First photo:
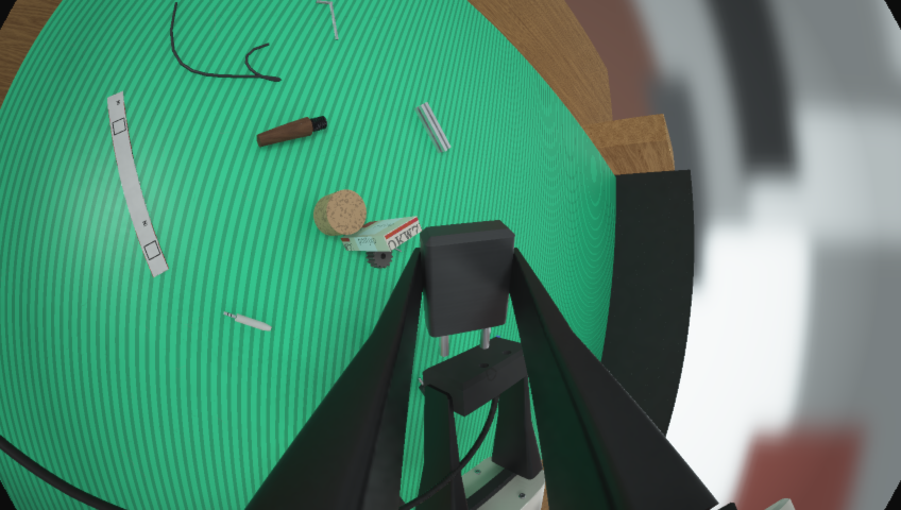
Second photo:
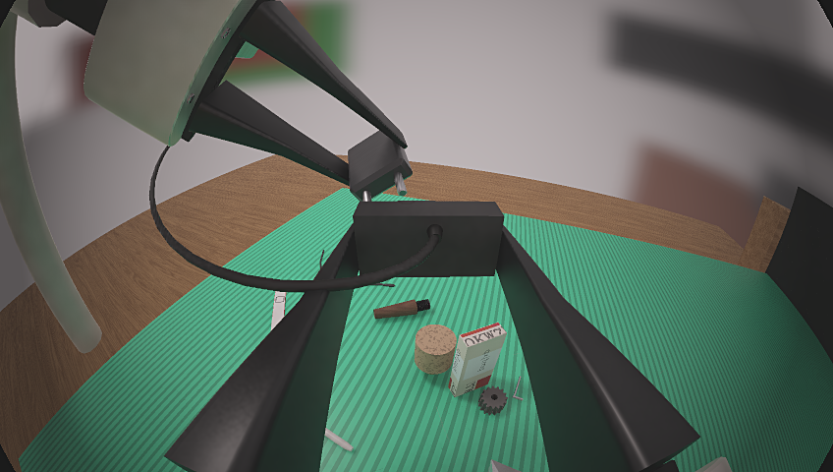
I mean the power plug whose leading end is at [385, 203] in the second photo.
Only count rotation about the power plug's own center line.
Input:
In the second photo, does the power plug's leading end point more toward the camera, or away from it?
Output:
toward

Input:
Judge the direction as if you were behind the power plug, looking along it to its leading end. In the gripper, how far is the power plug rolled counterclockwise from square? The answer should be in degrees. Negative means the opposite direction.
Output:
15
